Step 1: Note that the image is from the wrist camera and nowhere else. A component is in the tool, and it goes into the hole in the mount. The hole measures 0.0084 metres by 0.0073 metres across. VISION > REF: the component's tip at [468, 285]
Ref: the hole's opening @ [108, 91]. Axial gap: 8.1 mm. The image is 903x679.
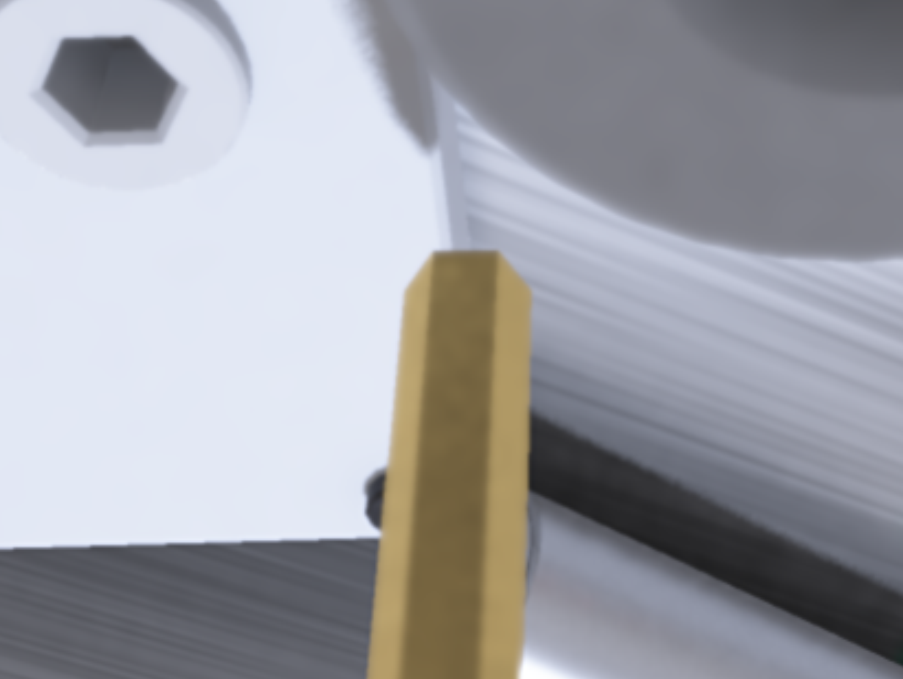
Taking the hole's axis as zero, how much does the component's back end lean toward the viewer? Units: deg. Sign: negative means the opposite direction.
0
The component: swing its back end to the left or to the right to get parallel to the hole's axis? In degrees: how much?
0 degrees
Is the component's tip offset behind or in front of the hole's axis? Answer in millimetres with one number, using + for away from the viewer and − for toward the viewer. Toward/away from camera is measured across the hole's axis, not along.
3.3
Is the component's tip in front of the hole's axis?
No
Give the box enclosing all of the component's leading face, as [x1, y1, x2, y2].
[416, 250, 519, 318]
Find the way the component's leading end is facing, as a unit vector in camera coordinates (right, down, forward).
[0.00, -0.68, 0.73]
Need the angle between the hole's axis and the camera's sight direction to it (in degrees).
40 degrees
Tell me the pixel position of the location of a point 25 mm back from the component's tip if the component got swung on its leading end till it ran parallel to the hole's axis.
[447, 629]
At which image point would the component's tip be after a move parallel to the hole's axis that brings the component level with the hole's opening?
[473, 196]
